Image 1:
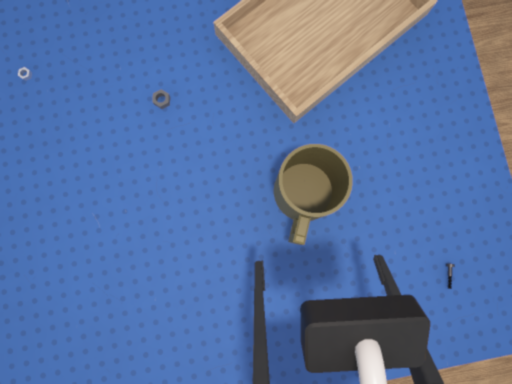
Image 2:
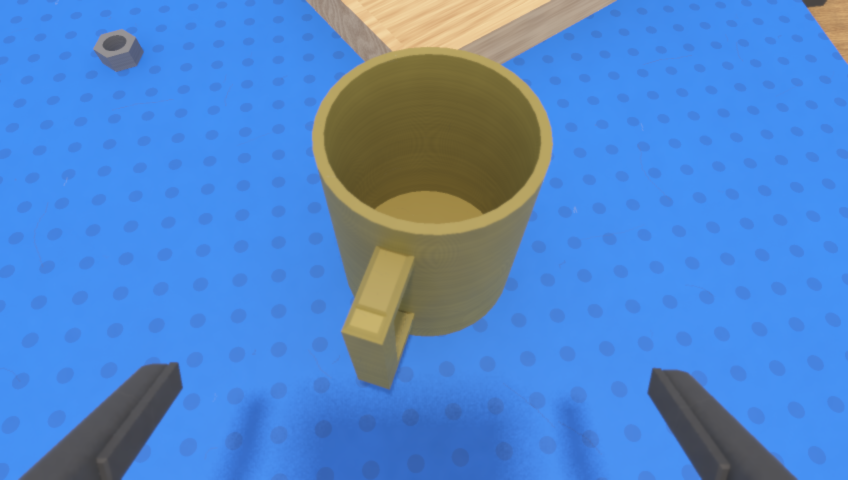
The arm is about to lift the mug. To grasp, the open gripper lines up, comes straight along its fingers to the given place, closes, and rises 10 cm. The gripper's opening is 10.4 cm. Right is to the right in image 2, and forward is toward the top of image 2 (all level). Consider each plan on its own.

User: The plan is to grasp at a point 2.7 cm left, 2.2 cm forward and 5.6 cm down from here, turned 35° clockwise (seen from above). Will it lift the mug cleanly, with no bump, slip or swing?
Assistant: No.

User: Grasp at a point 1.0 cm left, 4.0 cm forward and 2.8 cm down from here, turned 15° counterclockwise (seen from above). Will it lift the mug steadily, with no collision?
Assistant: Yes.

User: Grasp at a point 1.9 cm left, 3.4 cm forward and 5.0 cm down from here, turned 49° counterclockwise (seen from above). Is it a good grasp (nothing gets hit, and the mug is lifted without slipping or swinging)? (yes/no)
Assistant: no

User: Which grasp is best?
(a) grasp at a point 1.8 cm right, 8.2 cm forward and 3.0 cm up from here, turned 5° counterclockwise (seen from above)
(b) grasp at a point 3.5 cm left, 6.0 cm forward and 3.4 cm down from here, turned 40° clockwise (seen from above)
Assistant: (b)

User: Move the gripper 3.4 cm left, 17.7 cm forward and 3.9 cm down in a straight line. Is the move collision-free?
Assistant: No.

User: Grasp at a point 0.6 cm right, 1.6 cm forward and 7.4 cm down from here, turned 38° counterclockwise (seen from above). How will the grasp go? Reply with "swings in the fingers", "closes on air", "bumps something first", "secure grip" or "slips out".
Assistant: closes on air

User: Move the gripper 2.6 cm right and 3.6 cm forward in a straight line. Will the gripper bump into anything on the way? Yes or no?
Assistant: No
